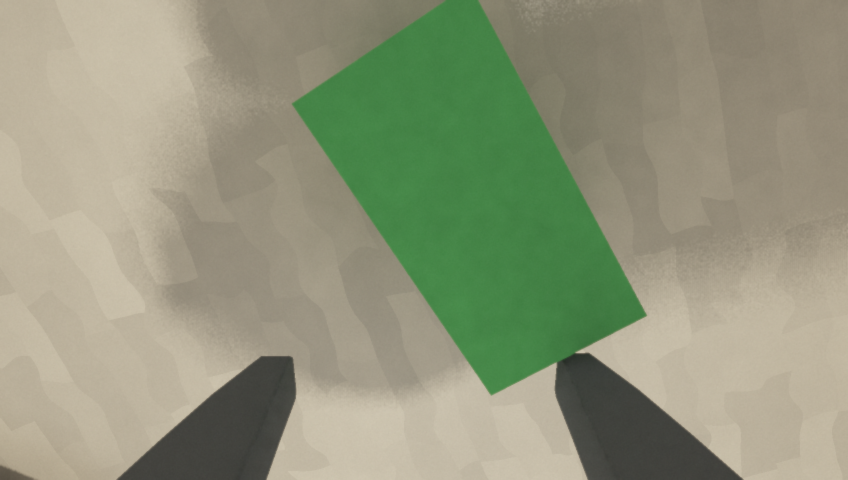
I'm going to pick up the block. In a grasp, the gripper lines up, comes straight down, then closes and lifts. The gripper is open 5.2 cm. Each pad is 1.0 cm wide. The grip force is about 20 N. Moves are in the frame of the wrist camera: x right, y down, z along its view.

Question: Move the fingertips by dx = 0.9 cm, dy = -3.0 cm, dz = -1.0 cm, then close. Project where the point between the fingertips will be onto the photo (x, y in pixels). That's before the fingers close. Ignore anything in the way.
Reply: (477, 221)

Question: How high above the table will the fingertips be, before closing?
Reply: 3.9 cm

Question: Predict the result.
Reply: It's held firmly, and lifts cleanly.

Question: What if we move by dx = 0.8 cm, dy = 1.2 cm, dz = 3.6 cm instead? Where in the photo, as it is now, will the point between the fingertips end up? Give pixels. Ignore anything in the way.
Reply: (456, 386)
